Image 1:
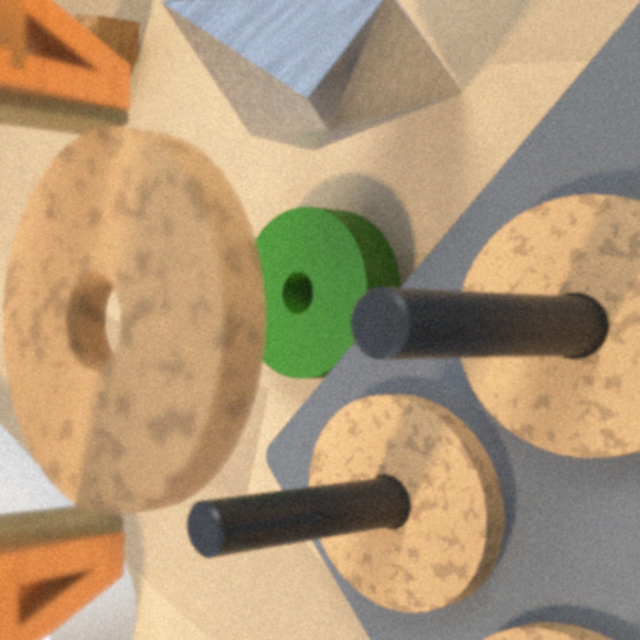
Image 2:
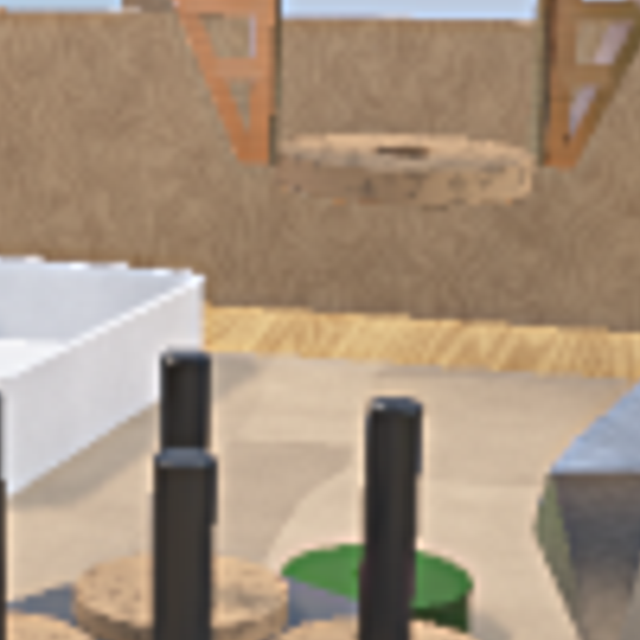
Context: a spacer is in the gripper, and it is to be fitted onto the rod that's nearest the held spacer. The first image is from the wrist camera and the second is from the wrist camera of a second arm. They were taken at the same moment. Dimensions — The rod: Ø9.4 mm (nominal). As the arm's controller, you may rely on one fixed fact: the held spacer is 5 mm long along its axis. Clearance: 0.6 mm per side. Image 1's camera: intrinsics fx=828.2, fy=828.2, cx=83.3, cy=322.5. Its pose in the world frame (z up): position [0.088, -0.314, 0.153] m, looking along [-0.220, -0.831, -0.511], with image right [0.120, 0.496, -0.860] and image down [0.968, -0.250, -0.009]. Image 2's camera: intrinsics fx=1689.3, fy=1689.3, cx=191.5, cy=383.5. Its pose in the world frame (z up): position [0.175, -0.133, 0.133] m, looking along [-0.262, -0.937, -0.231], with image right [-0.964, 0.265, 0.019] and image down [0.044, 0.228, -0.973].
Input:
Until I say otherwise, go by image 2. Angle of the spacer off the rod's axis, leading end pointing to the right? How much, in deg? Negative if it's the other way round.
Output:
0
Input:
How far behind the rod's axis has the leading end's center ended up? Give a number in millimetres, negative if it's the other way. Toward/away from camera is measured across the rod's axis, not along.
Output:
3.7
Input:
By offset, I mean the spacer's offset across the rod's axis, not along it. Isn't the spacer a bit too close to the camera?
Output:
No
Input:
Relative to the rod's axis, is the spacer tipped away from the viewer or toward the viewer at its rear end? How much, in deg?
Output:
toward, 3 degrees
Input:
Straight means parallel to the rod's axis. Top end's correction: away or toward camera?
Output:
away
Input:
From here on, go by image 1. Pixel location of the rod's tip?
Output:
[376, 323]
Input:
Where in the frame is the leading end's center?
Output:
[132, 321]
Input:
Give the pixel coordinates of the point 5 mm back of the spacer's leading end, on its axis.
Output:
[95, 320]
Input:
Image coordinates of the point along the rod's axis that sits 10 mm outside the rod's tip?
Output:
[320, 322]
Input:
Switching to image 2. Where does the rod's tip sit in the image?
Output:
[395, 401]
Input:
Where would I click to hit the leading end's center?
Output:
[402, 184]
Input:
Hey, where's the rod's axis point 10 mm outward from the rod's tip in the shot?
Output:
[398, 342]
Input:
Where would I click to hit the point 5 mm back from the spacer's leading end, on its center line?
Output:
[404, 154]
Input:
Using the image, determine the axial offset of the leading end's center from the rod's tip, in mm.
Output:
35.4 mm
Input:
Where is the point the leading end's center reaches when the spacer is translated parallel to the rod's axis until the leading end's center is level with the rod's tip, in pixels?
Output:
[392, 396]
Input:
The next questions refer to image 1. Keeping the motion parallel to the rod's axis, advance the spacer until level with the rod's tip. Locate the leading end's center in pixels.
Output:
[353, 323]
